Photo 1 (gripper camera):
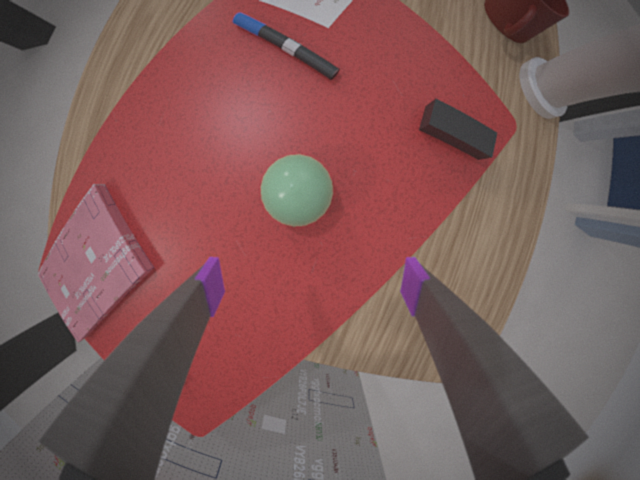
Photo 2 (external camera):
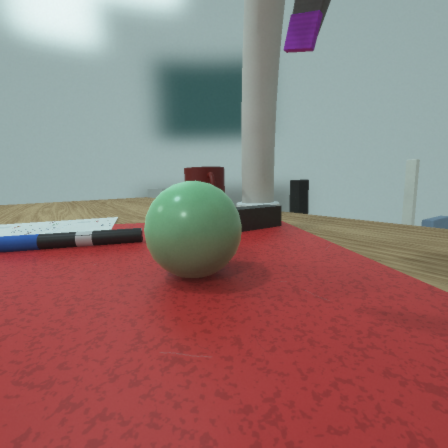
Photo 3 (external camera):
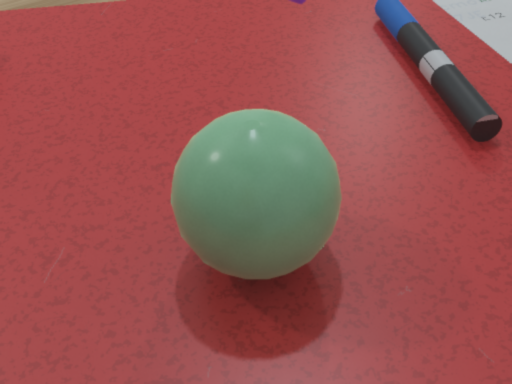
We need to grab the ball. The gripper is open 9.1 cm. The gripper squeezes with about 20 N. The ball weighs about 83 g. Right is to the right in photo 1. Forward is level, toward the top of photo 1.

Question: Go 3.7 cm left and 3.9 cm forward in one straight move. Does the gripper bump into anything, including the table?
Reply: No
